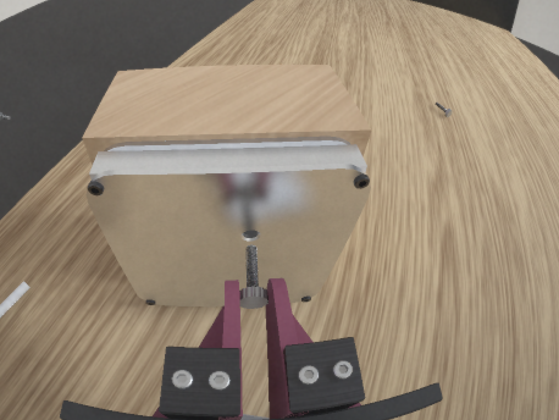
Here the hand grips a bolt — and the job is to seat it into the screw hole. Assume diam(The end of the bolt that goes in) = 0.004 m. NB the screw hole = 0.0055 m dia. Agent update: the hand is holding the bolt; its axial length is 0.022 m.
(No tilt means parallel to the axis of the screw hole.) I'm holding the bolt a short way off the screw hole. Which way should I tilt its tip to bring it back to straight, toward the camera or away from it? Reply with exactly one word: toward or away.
toward
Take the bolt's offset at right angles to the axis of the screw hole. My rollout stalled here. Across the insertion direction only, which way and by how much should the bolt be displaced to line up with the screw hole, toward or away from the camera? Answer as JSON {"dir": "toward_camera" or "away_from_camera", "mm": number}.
{"dir": "toward_camera", "mm": 3.5}
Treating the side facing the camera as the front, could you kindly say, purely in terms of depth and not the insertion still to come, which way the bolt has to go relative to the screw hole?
Toward the front
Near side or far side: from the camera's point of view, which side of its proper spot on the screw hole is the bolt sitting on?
Far side
